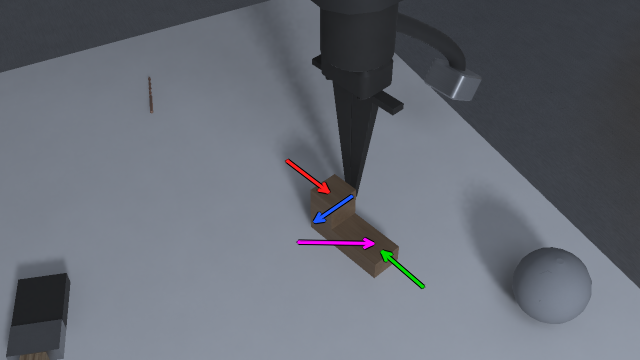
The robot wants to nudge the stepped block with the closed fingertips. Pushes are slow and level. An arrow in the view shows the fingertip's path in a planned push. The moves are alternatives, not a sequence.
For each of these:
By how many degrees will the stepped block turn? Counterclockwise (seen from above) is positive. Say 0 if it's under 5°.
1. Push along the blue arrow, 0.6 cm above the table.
33
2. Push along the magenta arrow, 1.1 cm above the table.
28
